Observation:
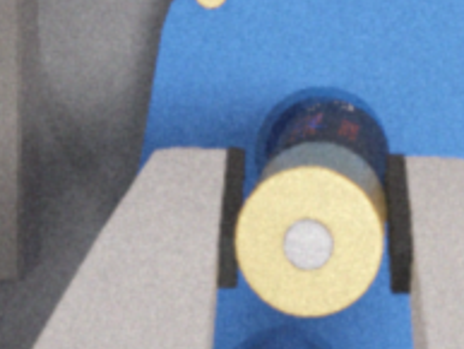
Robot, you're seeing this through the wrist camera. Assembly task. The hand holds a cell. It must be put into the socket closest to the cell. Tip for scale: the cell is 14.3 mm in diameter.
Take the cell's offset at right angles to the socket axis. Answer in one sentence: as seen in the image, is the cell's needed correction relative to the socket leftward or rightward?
Its needed correction is leftward.

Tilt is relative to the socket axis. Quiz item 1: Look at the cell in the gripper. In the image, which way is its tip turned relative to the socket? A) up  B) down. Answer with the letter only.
A

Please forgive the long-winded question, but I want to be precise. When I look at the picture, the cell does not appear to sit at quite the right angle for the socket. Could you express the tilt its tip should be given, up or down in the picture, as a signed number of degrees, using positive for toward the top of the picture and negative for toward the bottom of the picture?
-4°

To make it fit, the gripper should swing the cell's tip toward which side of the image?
Left

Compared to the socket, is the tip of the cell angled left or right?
Right.

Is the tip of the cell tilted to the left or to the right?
The tip is tilted to the right.
